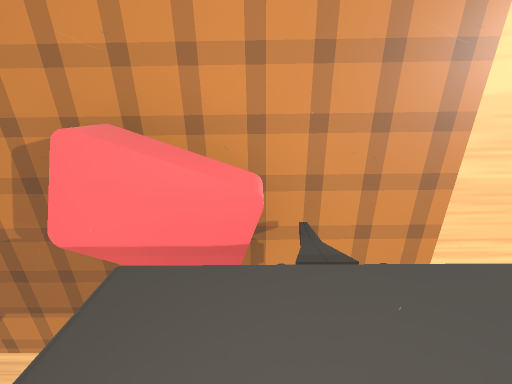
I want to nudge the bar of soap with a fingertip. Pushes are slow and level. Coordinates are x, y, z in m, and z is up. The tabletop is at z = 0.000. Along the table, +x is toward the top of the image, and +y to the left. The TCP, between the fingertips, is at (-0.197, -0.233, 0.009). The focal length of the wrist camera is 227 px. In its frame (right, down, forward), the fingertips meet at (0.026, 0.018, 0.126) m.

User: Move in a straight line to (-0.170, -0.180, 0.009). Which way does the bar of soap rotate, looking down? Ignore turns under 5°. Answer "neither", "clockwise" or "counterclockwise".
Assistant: counterclockwise

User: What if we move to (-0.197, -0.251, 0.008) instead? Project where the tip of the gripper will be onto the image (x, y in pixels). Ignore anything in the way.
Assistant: (334, 224)
